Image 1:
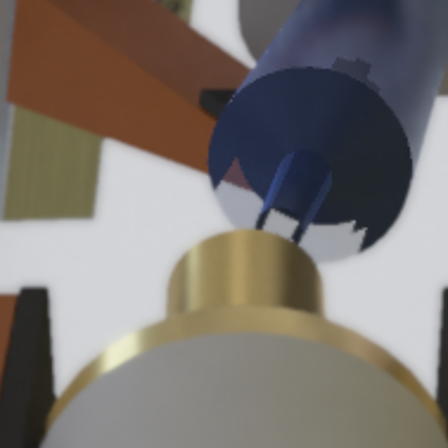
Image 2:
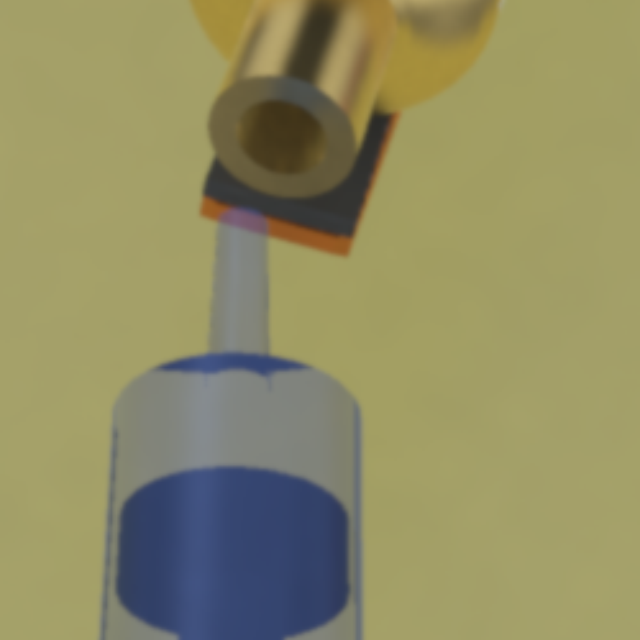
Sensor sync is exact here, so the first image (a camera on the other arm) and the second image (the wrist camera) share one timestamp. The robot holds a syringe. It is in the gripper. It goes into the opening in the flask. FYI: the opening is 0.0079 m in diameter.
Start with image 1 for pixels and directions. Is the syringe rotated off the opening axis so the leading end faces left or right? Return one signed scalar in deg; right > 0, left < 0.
-9

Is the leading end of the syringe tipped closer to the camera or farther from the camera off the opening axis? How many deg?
15° closer

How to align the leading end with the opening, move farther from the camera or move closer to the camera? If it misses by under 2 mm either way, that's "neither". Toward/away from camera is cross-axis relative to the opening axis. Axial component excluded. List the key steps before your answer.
Image 1: leading end at (278, 230), opening at (245, 296)
Image 2: leading end at (242, 223), opening at (281, 137)
Let g be the gap along the axis, d the offset away from image 1's camera, and s the offset to the right in image 1
s ≈ 2.8 mm
In image 1 it looks 5.5 mm out along the axis: 0.57 g - 0.82 d + 0.01 s = 5.5
In image 2 it looks -0.6 mm across the axis (right is positive): 1.0 d + 0.09 s = -0.6
Solving: g = 8.4 mm, d = -0.9 mm
So: neither

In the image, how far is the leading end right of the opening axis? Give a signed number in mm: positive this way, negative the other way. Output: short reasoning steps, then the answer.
Leading end at (278, 230), opening at (245, 296)
Gap along the axis ≈ 8.3 mm
Pushed straight in, it lands at (280, 286)
Its miss has a component of 34.8 px right
Scale that way ≈ 12.4 px/mm
Offset = 34.8 / 12.4 = 2.8 mm
So: 2.8
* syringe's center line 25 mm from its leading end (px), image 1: (317, 149)
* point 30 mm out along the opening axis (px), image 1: (245, 114)
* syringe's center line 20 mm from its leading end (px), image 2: (236, 431)
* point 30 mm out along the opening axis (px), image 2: (189, 389)
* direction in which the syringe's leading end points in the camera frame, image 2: [0.04, -0.88, 0.47]
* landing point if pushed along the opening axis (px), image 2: (265, 159)

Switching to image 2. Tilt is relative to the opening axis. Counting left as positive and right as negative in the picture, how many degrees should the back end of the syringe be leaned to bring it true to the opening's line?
15°
